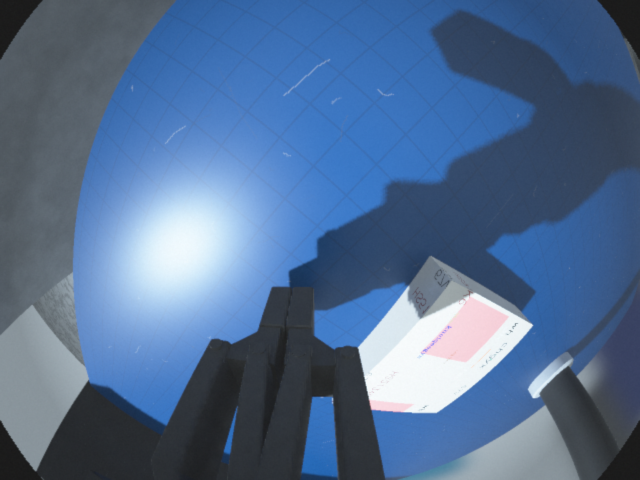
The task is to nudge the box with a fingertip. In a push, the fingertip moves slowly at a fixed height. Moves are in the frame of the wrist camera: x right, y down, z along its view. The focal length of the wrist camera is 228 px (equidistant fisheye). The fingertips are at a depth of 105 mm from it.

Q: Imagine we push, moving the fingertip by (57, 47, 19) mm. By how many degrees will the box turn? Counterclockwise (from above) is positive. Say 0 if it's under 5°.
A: 20
